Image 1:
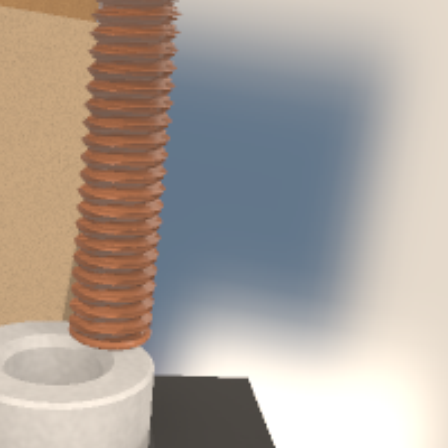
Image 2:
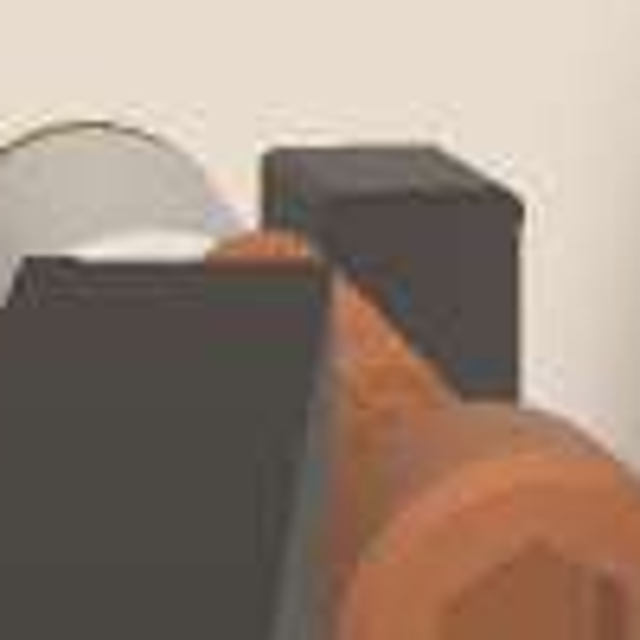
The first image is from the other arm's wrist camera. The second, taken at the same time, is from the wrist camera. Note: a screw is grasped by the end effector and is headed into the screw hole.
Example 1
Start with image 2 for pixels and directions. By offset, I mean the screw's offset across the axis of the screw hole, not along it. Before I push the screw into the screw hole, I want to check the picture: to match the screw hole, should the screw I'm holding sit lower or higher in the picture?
lower
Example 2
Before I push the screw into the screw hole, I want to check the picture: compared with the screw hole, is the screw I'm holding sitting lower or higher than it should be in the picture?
higher
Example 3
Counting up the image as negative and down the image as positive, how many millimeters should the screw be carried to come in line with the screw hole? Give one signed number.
+5.0 mm
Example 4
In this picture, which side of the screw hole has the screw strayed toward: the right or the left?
It has strayed toward the right.
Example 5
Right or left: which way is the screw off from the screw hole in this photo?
It's off to the right.
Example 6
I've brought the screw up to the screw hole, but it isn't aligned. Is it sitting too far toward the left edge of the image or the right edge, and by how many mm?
The right edge, 5.2 mm
